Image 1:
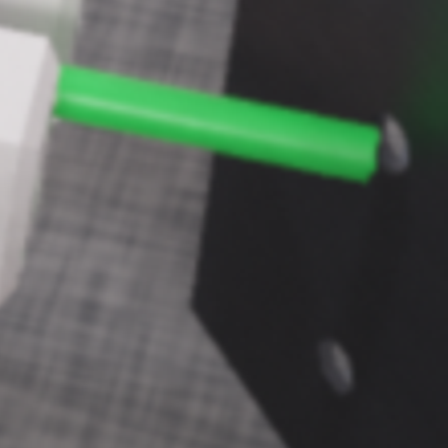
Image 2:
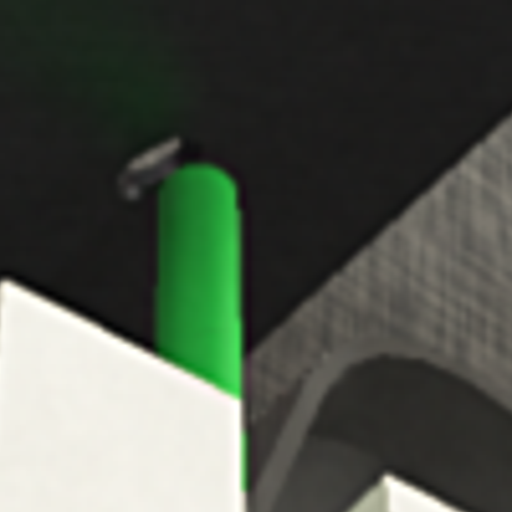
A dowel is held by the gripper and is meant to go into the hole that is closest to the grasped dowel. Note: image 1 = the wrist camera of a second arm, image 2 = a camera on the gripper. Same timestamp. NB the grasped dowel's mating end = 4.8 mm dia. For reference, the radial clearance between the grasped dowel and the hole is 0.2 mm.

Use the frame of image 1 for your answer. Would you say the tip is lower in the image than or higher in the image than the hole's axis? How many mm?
lower, 0.5 mm

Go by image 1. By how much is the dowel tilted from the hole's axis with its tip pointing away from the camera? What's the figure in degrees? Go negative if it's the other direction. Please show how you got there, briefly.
If it were straight, the dowel would be seen about 62° from end-on
It's seen about 84° from end-on
Its back end leans 84 - 62 = 22° away from the camera, so its tip points toward the camera
Answer: -22

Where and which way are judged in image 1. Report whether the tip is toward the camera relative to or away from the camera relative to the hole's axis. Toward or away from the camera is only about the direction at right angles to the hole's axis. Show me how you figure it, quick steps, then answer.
Image 1: tip at [373, 155], hole at [387, 144]
Image 2: tip at [197, 193], hole at [159, 168]
Let g be the gap along the axis, d the offset away from image 1's camera, and s the offset downward in image 1
s ≈ 0.5 mm
In image 1 it looks 1.6 mm out along the axis: 0.88 g + 0.48 d = 1.6
In image 2 it looks 1.3 mm across the axis (right is positive): -1.0 d - 0.01 s = 1.3
Solving: g = 2.5 mm, d = -1.3 mm
Answer: toward
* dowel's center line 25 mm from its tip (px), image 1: [101, 99]
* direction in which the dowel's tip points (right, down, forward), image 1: [0.98, 0.20, -0.08]
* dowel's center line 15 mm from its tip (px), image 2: [198, 354]
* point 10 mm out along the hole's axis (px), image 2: [232, 300]
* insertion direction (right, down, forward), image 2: [-0.45, -0.82, 0.35]
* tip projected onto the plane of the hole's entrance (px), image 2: [179, 161]
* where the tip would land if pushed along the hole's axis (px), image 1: [396, 147]
